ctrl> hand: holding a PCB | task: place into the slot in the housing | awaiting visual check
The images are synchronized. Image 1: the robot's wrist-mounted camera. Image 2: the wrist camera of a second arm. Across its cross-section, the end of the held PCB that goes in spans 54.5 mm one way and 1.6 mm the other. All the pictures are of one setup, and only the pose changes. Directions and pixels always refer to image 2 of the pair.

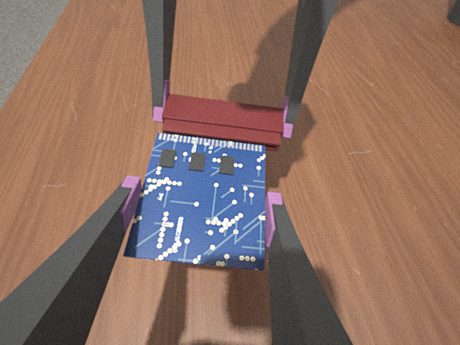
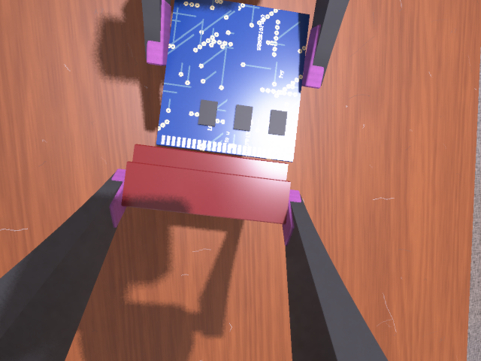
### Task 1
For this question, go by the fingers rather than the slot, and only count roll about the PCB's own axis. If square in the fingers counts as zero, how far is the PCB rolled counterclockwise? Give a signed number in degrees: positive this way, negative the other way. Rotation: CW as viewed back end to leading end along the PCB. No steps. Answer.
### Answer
0
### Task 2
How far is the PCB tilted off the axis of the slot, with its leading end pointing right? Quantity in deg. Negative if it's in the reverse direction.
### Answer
0
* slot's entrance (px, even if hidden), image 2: [213, 154]
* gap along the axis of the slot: 0.9 mm

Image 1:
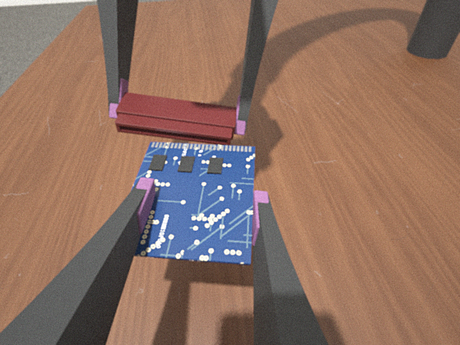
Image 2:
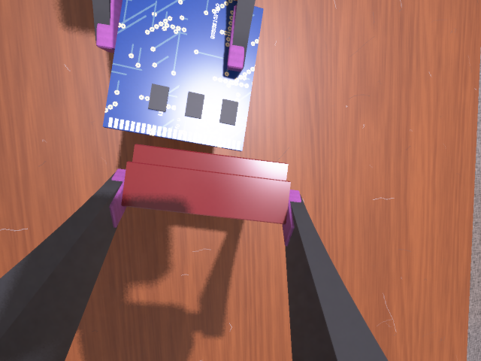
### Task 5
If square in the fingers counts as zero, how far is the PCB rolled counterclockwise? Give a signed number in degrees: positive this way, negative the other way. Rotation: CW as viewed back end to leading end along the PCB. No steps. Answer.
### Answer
7
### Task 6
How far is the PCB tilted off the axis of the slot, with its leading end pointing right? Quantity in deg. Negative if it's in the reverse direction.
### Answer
-2
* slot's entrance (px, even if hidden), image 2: [213, 154]
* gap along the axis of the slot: 4.0 mm

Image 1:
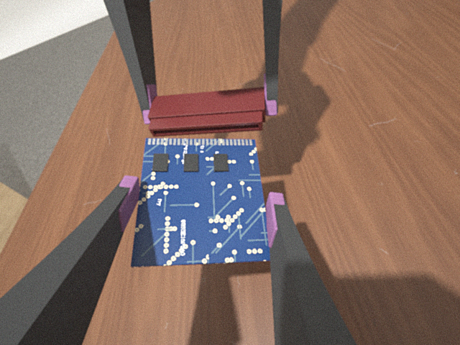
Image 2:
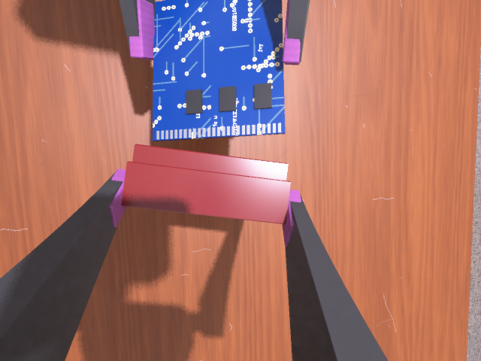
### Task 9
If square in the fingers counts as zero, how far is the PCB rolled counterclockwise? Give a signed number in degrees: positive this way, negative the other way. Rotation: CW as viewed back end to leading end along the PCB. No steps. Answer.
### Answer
0
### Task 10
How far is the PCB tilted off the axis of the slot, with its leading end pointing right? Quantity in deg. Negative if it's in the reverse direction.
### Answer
7
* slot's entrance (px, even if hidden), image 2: [213, 154]
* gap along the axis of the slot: 6.9 mm

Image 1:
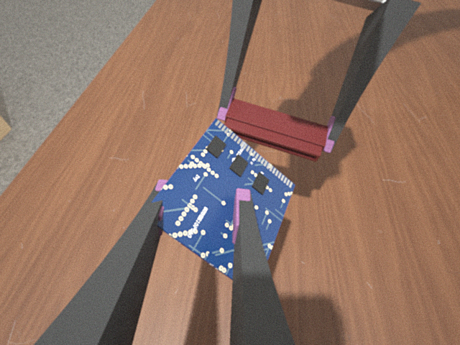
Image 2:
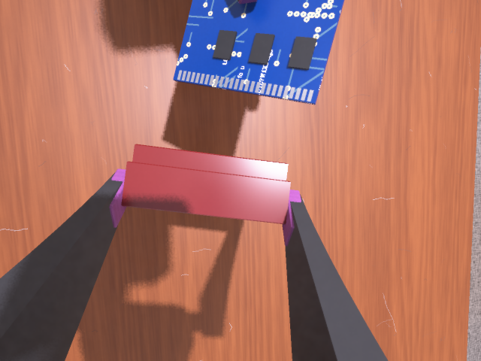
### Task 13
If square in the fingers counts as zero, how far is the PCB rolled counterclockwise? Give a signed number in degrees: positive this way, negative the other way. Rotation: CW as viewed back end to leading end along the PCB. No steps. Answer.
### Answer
-26
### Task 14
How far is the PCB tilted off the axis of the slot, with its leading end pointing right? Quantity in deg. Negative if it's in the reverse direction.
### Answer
-8
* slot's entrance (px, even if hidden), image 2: [213, 154]
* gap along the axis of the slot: 21.4 mm

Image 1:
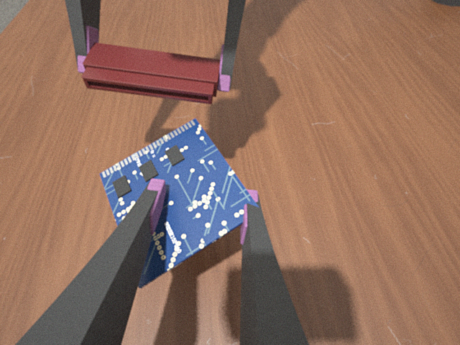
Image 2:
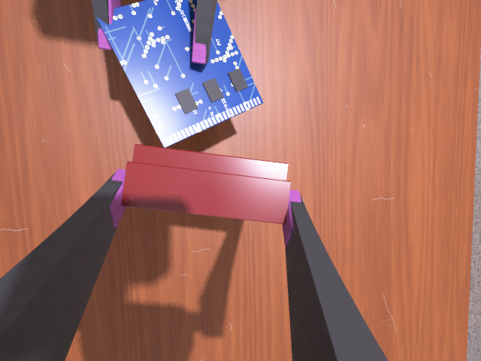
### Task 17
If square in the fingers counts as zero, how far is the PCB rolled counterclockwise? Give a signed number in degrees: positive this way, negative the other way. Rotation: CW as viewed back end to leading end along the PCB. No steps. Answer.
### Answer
20
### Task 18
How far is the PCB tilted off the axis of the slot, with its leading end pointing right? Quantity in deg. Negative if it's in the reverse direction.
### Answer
33
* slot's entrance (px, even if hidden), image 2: [213, 154]
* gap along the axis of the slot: 16.7 mm
